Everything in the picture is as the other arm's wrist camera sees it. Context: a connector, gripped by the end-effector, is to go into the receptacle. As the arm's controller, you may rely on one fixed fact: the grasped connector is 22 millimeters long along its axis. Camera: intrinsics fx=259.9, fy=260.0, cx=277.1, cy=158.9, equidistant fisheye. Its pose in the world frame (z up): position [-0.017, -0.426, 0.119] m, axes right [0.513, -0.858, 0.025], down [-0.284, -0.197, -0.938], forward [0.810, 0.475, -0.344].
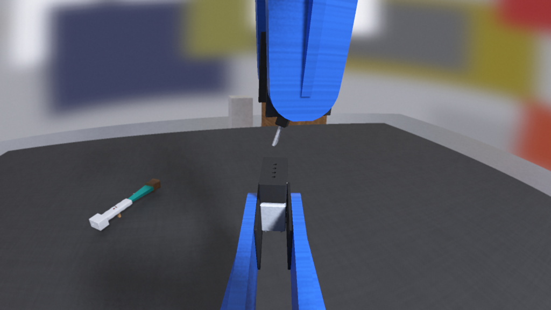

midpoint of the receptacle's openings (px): (274, 170)
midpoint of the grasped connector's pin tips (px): (274, 144)
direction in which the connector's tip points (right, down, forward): [-0.34, 0.92, 0.19]

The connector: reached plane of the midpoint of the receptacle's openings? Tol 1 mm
no
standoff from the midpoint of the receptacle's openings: 9 mm
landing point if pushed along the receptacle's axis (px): (274, 166)
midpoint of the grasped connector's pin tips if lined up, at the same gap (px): (273, 147)

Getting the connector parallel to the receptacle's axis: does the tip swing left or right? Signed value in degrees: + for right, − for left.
20

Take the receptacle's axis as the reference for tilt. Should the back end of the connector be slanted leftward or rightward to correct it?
It should be slanted leftward.

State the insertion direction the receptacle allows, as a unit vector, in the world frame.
[0.20, 0.09, -0.98]

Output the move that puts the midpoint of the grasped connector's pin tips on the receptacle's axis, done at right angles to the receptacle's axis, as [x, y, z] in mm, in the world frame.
[-1.8, -0.8, -0.4]

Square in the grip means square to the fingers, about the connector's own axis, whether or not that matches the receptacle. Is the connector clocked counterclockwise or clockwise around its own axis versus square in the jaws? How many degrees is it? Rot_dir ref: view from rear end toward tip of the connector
clockwise, 27°

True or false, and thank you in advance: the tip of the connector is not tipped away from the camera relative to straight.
True
